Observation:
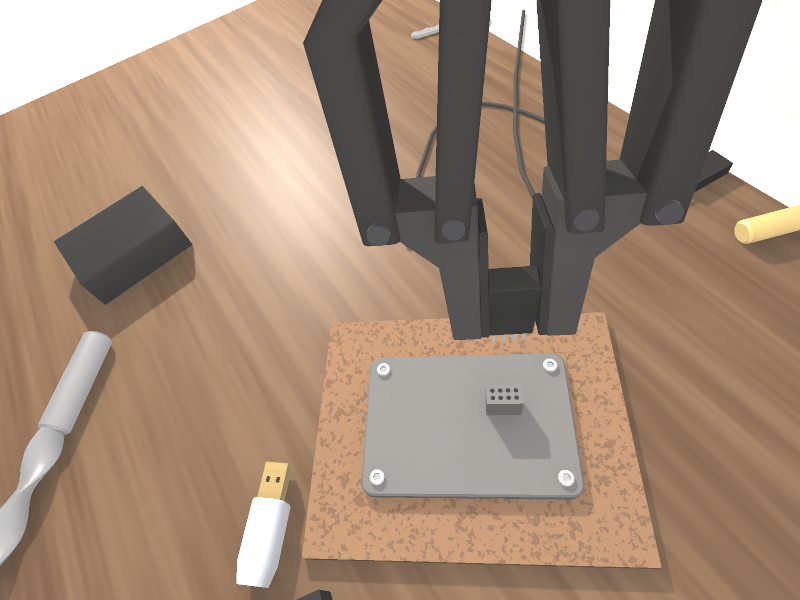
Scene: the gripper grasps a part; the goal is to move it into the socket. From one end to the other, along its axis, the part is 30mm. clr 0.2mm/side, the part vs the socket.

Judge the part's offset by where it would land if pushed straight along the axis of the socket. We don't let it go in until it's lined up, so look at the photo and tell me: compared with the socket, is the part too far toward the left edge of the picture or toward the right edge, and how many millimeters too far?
Toward the left edge, 0.8 mm
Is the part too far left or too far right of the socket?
left
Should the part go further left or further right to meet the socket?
right
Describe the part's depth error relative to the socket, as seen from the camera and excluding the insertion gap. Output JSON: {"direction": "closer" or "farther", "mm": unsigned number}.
{"direction": "farther", "mm": 3.3}
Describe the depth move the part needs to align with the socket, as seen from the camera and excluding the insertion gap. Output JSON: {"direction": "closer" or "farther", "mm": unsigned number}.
{"direction": "closer", "mm": 3.3}
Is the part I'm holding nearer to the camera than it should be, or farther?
It's farther than it should be.
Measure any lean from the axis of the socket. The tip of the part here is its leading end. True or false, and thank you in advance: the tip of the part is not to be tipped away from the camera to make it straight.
True
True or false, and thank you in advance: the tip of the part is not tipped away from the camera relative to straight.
False
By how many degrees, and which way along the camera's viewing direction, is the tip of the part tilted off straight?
4° away from the camera
